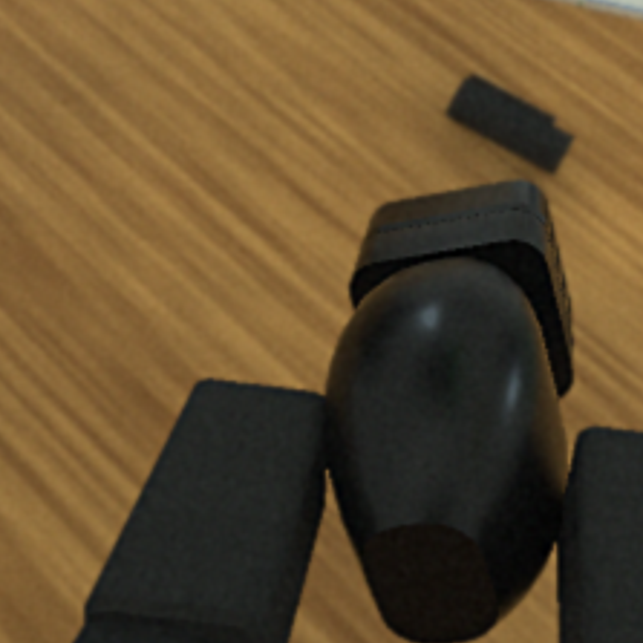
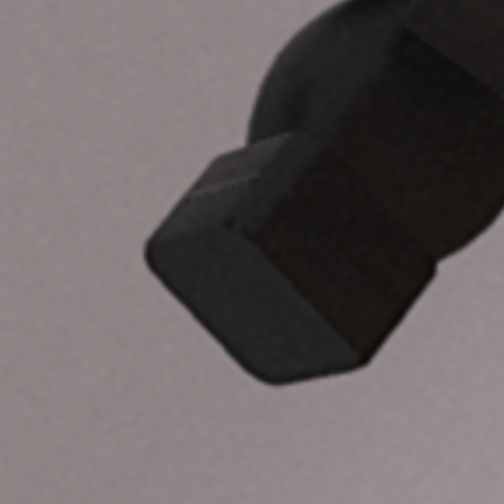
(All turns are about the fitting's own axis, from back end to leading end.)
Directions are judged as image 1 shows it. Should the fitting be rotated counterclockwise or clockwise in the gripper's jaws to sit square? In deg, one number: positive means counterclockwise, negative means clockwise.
-19.5
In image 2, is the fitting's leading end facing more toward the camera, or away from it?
Toward
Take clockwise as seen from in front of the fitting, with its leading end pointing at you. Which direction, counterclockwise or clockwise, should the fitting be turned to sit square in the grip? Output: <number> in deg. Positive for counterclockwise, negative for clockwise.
19.5
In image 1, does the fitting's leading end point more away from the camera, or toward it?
Away
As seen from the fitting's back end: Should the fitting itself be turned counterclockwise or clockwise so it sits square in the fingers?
Clockwise
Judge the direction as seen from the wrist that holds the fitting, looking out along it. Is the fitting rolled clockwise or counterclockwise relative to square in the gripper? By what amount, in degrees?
Counterclockwise, 19.5°
